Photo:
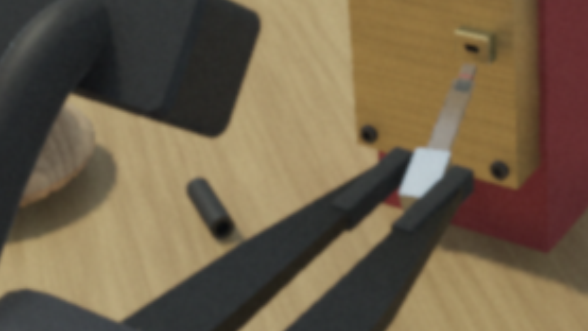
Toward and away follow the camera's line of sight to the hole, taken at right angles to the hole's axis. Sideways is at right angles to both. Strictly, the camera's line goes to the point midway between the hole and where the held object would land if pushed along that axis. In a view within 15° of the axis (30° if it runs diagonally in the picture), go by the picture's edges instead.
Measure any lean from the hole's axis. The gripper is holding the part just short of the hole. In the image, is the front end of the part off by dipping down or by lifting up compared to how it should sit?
up
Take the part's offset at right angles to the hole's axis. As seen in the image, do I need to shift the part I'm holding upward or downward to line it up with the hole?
upward
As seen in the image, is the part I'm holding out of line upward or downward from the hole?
downward
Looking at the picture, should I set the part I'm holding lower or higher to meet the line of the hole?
higher
